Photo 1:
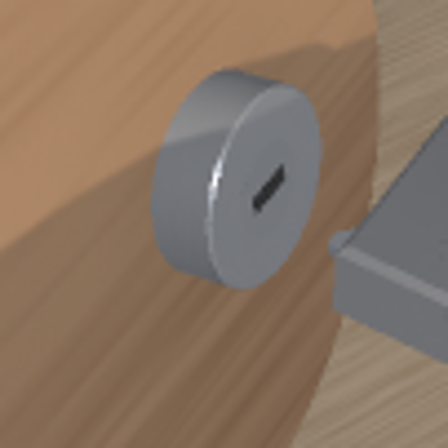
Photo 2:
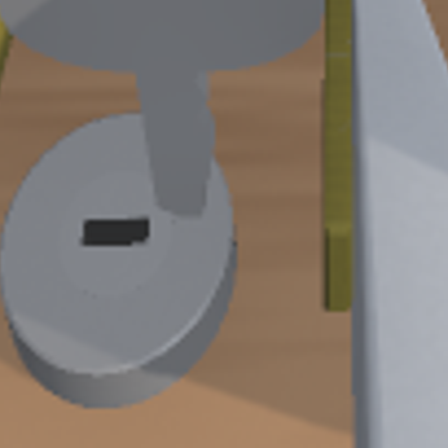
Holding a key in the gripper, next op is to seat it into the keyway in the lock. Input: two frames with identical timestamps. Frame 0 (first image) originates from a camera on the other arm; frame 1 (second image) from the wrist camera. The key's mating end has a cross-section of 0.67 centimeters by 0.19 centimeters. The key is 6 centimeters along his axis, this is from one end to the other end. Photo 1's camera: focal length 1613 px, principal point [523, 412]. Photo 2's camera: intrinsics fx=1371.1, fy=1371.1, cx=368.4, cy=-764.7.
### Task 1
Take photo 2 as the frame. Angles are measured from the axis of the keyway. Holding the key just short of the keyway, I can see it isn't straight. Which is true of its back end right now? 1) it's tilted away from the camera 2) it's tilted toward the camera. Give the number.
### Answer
2
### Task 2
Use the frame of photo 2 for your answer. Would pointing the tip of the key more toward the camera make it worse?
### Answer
No
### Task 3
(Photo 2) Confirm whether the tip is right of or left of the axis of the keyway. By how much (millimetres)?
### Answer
Right, 8.2 mm
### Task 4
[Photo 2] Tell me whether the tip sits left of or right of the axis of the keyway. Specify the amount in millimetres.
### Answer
Right, 8.2 mm
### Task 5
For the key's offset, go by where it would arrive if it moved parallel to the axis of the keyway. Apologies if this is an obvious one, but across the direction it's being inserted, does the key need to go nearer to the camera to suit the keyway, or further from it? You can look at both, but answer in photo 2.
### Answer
further
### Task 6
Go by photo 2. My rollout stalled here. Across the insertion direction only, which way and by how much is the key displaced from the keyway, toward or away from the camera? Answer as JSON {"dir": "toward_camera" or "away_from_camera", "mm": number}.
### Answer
{"dir": "toward_camera", "mm": 7.8}
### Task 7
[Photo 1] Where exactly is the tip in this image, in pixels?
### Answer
[333, 244]
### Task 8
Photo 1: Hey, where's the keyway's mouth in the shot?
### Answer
[269, 189]
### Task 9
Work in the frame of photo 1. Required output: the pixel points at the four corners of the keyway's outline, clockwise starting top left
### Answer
[282, 163], [285, 179], [255, 216], [251, 199]
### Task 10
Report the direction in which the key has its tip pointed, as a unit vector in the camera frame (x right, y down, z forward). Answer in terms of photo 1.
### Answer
[-0.89, -0.26, 0.38]
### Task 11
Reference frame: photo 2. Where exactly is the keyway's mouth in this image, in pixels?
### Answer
[115, 232]
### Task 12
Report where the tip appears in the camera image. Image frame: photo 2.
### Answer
[191, 207]
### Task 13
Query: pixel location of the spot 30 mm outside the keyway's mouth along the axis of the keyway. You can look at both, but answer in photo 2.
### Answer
[87, 80]
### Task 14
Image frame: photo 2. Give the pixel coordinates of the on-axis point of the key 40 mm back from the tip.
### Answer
[166, 12]
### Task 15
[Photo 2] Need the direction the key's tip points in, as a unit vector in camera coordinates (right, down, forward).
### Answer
[-0.02, 0.83, 0.56]
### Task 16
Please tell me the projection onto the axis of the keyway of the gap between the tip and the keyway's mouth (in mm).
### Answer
15.5 mm
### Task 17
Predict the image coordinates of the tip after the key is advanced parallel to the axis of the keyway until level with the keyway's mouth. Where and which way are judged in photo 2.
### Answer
[201, 282]
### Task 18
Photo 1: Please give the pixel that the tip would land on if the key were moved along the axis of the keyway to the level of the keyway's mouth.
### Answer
[218, 209]
